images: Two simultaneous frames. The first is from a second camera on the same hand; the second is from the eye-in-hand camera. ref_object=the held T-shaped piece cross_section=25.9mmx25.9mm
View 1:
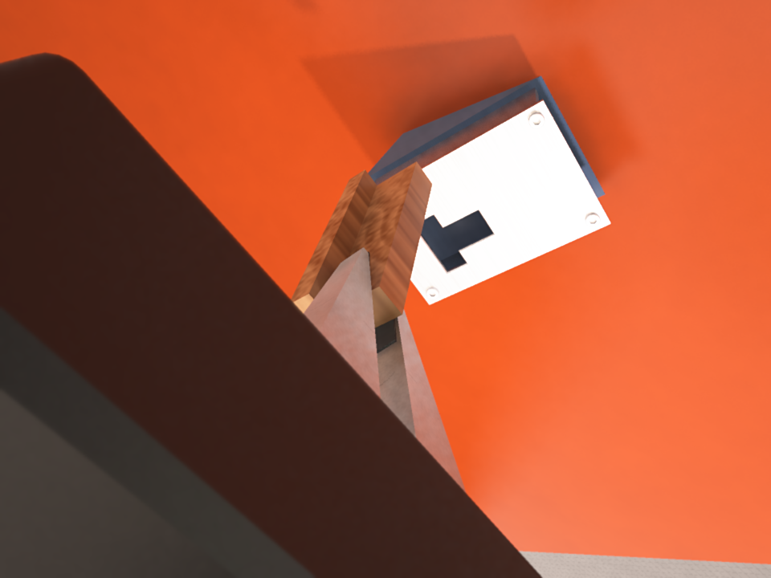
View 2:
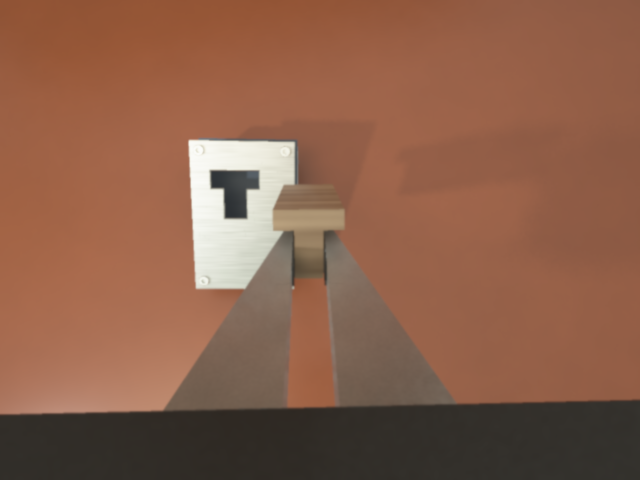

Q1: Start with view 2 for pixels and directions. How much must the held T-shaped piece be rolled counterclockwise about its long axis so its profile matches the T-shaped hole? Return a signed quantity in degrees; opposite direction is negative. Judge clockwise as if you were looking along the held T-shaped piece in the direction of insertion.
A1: -1
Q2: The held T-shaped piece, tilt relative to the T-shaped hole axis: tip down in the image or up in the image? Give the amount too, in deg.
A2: 0°
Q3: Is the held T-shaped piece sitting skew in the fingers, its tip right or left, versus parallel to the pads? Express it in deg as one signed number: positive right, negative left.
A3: 0
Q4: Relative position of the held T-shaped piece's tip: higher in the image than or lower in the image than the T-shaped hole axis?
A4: Lower
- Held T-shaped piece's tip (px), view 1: (396, 189)
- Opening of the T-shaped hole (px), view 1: (457, 236)
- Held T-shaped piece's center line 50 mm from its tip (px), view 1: (372, 260)
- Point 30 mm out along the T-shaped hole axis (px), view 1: (452, 273)
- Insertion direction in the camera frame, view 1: [0.16, -0.56, 0.81]
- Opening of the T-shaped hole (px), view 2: (235, 194)
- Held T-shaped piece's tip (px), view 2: (308, 208)
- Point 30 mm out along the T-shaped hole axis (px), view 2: (226, 202)
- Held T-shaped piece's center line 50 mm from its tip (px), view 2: (308, 227)
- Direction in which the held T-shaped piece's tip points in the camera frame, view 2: [-0.03, -0.23, 0.97]
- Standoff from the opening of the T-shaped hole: 33.1 mm
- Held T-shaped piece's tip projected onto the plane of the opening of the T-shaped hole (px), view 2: (308, 199)
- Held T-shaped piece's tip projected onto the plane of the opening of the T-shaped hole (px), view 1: (408, 154)
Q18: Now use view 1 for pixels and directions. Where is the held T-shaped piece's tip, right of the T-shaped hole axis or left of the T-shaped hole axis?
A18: Left
